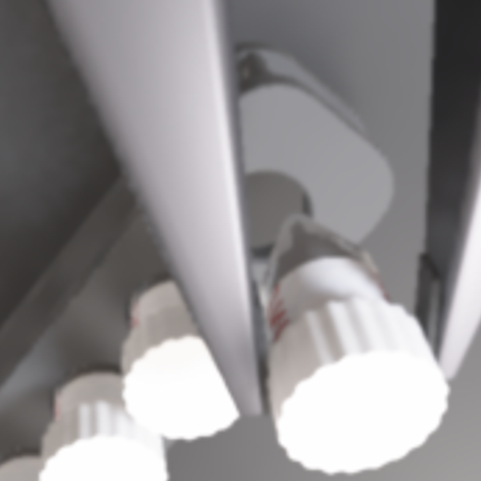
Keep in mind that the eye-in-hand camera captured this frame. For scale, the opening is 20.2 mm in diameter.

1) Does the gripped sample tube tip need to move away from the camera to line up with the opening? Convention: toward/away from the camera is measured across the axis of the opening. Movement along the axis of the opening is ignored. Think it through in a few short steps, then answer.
Tip at (296, 225), opening at (261, 218)
Gap along the axis ≈ 22.3 mm
Pushed straight in, it lands at (274, 172)
Its miss has a component of 38.2 px toward the camera
Scale that way ≈ 4.44 px/mm
Offset = 38.2 / 4.44 = 8.6 mm
Answer: yes
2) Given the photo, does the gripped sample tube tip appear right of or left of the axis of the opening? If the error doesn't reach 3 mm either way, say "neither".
right
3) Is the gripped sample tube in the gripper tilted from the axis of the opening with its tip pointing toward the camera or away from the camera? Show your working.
If it were straight, the gripped sample tube would be seen about 30° from end-on
It's seen about 37° from end-on
Its rear end leans 37 - 30 = 7° away from the camera, so its tip points toward the camera
Answer: toward
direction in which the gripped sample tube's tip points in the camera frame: [-0.23, -0.68, 0.70]
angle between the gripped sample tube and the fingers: 90 deg
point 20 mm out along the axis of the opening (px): (279, 268)
